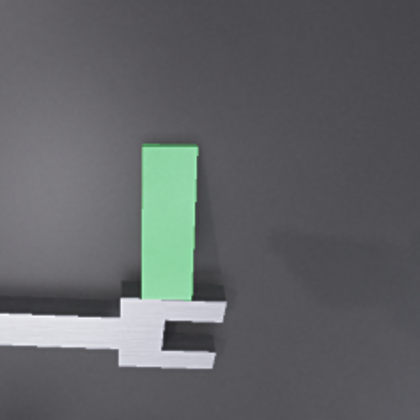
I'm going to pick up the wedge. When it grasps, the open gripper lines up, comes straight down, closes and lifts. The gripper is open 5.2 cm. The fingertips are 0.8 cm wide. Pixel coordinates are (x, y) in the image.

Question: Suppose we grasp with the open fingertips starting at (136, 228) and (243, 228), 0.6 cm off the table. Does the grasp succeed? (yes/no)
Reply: yes
